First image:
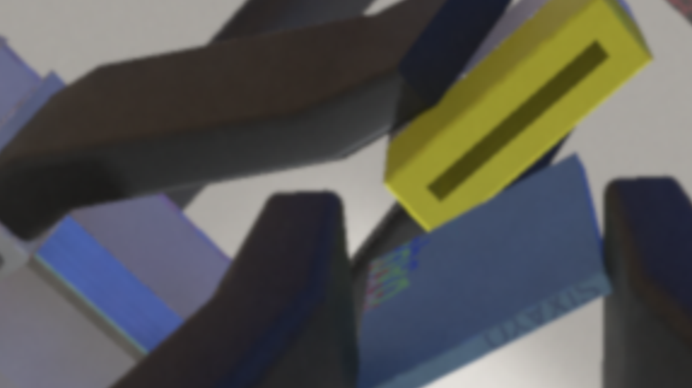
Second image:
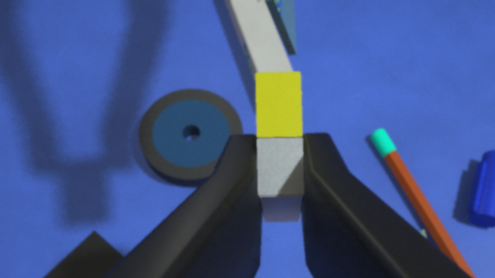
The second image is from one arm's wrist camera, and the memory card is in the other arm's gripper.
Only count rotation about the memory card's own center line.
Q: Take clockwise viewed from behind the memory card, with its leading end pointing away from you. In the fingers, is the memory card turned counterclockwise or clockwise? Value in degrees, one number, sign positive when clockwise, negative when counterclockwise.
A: -27
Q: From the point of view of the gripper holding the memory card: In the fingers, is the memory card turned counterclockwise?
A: Yes
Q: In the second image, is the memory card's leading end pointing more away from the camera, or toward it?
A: Toward
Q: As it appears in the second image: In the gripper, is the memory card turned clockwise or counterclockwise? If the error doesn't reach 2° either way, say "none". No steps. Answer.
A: Clockwise
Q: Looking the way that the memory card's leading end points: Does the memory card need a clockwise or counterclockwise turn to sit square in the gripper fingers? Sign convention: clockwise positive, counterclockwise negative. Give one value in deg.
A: 27
